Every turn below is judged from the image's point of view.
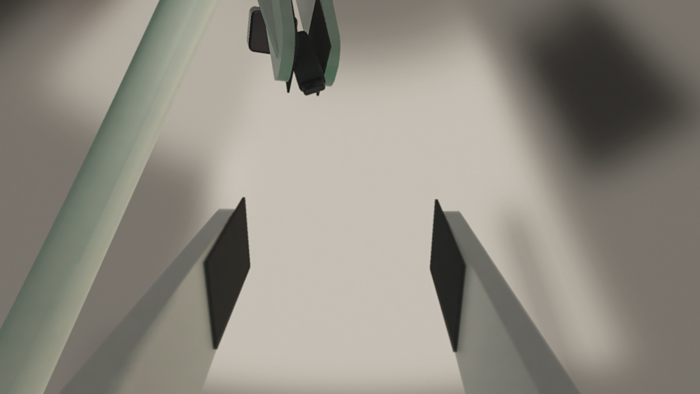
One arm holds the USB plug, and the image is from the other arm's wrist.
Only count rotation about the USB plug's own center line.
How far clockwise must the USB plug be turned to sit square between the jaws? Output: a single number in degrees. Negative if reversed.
+26.2
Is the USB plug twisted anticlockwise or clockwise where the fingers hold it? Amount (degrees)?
anticlockwise, 26.2 degrees
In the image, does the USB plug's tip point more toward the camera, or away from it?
toward
